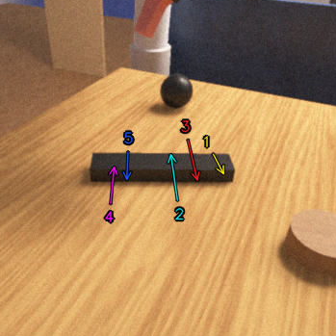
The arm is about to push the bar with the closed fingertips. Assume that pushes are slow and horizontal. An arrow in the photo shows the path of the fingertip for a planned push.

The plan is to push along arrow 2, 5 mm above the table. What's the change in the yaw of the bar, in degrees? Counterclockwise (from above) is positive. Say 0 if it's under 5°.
44

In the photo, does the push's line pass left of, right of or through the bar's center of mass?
Right of it

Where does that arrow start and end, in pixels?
From (177, 200) to (170, 154)
